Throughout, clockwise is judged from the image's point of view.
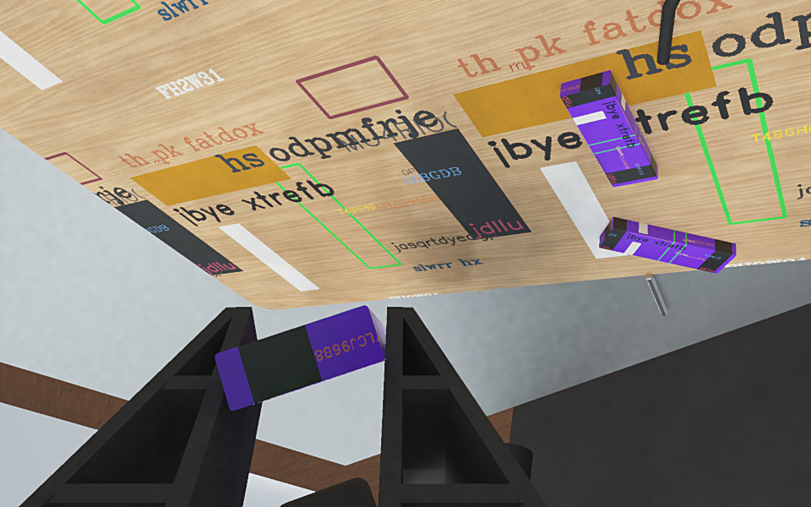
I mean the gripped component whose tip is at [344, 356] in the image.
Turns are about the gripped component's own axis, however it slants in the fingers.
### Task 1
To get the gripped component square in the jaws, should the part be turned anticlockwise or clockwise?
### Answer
Clockwise
